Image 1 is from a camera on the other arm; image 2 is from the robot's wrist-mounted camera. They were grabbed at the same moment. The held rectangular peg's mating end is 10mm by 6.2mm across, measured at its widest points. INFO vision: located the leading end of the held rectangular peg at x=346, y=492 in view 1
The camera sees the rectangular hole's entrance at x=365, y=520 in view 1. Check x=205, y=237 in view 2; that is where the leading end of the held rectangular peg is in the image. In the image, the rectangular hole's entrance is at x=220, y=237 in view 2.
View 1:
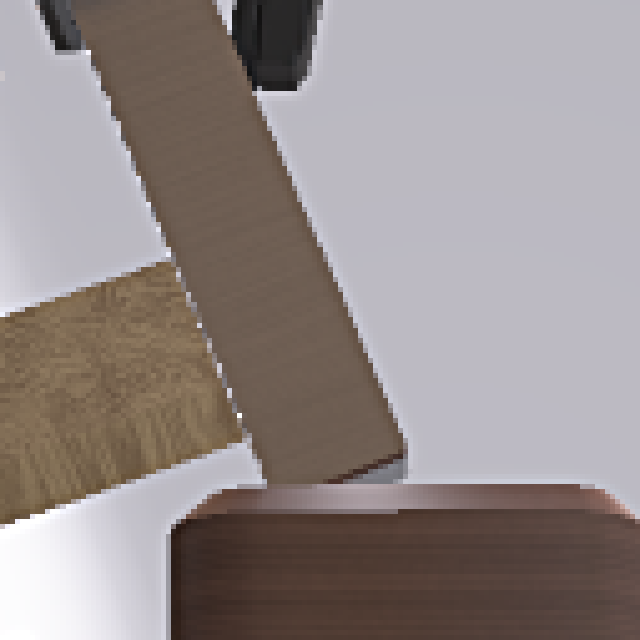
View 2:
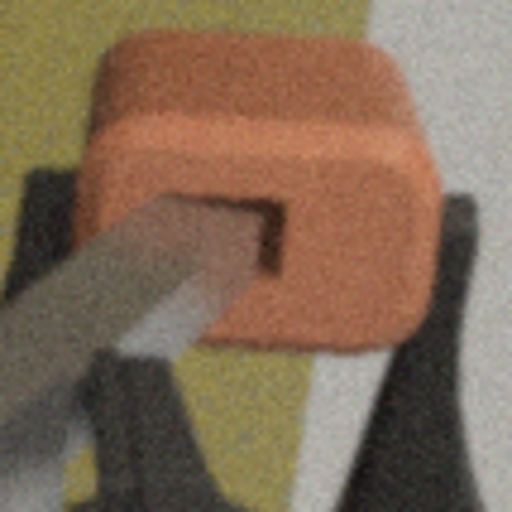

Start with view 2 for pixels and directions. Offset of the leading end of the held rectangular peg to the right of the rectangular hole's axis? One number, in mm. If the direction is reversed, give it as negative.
-1.3
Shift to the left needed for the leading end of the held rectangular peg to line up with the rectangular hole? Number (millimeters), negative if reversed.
-1.3
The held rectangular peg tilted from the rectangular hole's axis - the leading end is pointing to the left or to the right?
Right
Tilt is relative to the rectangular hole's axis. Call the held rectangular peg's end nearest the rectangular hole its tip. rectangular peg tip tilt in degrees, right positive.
22
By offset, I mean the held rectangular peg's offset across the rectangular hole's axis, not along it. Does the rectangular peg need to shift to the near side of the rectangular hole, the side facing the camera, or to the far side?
far
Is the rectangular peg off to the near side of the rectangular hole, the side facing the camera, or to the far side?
near
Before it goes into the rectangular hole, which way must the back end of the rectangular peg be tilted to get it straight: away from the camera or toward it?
The back end must be tilted 3° away from the camera.
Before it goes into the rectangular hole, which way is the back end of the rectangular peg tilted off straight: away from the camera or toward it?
The back end is tilted 3° toward the camera.
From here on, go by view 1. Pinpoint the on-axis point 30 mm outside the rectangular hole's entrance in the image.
x=364, y=121
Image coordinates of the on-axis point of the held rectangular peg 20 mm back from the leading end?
x=242, y=247
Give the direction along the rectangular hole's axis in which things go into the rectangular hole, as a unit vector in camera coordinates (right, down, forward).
[0.01, 0.98, -0.20]
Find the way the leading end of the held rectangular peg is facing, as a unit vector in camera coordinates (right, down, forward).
[0.39, 0.90, -0.19]
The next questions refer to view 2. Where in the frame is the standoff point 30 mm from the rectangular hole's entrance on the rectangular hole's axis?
x=227, y=389
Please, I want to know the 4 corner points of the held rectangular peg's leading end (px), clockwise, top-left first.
x=159, y=198, x=257, y=218, x=252, y=275, x=156, y=255
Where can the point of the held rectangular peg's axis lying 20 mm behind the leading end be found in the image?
x=112, y=317
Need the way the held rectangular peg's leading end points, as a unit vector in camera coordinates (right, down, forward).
[0.45, -0.35, 0.82]
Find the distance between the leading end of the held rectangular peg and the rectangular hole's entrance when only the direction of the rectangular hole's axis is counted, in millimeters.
2.2
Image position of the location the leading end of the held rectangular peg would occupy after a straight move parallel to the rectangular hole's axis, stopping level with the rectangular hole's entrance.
x=205, y=227
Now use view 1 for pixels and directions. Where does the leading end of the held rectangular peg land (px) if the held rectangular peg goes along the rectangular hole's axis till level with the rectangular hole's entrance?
x=346, y=522
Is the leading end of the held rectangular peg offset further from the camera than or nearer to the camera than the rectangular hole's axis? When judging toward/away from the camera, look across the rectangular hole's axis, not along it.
Further
